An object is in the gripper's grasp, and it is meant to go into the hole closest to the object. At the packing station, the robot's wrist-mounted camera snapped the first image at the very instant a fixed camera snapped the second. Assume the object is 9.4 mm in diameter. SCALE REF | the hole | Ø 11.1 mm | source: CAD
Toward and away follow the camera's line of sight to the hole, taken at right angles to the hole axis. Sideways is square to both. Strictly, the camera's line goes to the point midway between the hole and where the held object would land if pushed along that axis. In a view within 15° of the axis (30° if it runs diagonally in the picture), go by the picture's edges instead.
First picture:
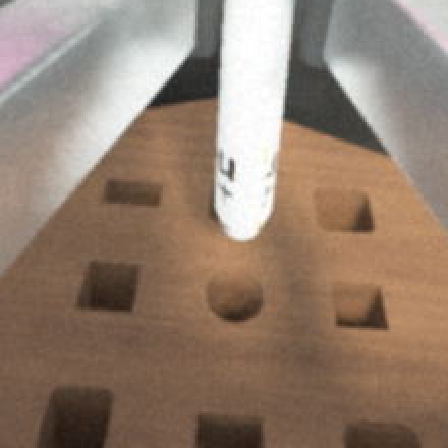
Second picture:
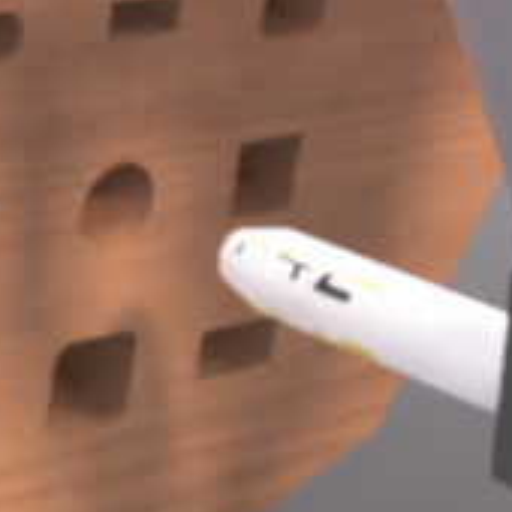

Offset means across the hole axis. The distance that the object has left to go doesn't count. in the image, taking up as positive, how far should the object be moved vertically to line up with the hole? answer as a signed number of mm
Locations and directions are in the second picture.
-2 mm

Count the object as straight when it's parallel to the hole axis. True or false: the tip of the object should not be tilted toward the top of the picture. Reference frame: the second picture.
False

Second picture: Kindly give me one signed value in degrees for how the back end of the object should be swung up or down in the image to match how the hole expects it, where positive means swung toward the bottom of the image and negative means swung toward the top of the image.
+6.6°
